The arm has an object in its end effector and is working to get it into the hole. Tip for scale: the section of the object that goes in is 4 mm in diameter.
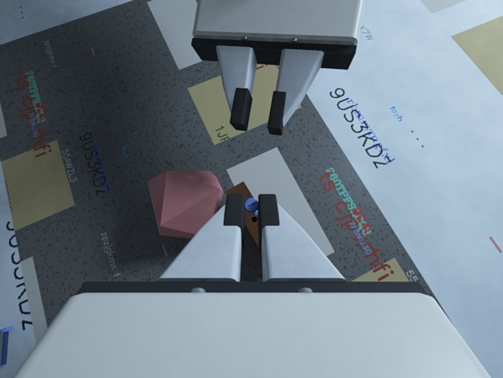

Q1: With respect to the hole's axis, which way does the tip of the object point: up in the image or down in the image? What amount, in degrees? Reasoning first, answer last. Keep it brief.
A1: Tip at (255, 212)
30 mm back along its center line: (251, 204)
If it were straight, that would be at (256, 204)
The difference has a component of 0.4 px down in the image
At about 1.85 px/mm, that's 0.4 / 1.85 = 0.2 mm
Its top leans asin(0.2 / 30) = 0° that way
So: 0°
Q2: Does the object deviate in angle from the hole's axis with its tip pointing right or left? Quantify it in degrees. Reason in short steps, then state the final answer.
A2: Tip at (255, 212)
30 mm back along its center line: (251, 204)
If it were straight, that would be at (256, 204)
The difference has a component of 4.9 px left
At about 1.87 px/mm, that's 4.9 / 1.87 = 2.6 mm
Its top leans asin(2.6 / 30) = 5° that way, so its tip points right
So: Right, 5°
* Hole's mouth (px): (254, 219)
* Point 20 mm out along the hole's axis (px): (254, 216)
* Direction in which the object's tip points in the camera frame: [0.09, 0.25, 0.97]
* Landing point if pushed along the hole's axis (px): (254, 219)
